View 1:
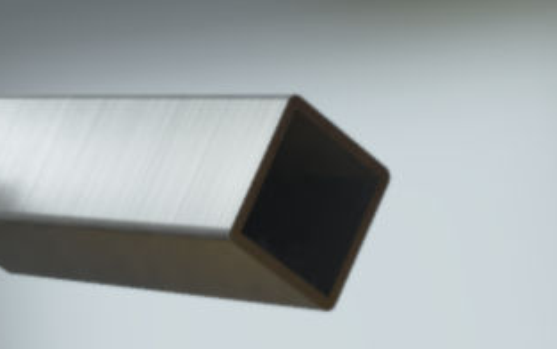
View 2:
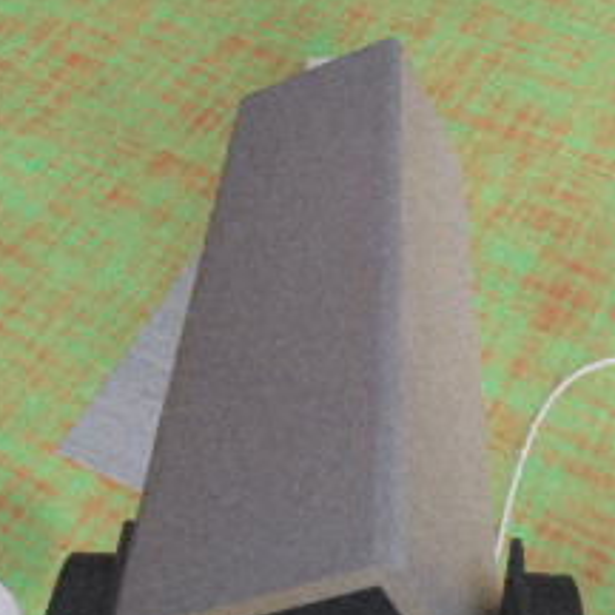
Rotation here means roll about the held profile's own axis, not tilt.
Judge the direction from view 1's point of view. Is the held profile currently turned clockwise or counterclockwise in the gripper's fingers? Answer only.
clockwise

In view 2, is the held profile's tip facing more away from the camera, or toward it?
away

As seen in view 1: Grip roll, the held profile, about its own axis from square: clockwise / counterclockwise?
clockwise
